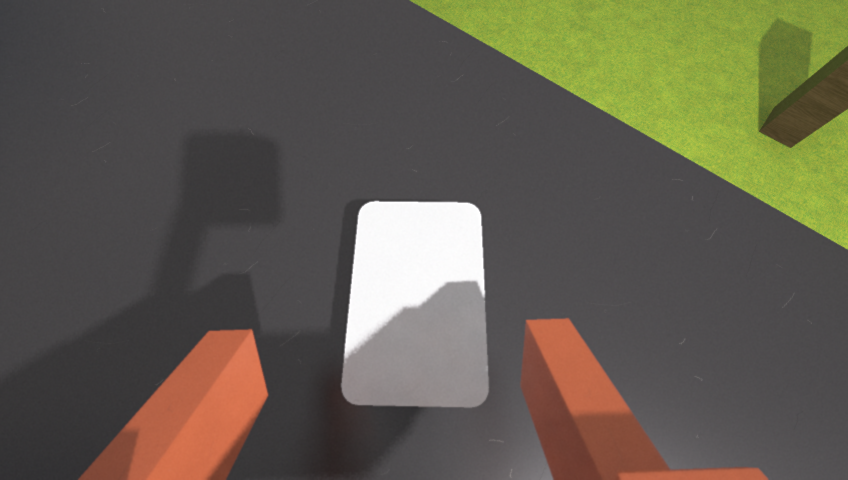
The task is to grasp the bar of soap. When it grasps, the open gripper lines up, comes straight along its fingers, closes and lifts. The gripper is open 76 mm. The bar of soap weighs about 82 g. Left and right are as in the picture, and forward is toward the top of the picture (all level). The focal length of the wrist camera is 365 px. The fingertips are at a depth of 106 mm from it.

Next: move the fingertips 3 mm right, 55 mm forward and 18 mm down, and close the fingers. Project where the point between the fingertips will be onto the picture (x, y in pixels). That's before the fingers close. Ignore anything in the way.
(408, 215)

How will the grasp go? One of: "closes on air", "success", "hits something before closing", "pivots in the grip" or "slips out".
closes on air

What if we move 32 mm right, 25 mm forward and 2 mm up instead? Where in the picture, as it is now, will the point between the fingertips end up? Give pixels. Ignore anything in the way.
(496, 273)
